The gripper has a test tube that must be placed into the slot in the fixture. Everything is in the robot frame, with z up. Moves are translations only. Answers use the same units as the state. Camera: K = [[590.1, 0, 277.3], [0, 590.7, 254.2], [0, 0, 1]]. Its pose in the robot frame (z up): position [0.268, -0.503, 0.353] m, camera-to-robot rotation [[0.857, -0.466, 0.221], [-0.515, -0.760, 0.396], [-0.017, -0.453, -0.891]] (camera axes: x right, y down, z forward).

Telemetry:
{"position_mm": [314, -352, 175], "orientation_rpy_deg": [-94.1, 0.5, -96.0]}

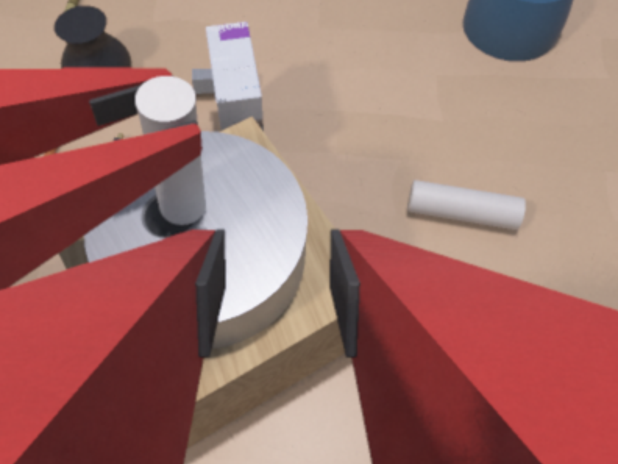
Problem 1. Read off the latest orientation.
[-94.1, 0.5, -96.0]
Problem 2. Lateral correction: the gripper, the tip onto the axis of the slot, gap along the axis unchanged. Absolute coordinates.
[306, -352, 175]
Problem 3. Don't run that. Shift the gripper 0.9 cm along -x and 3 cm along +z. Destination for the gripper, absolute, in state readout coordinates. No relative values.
[305, -352, 205]
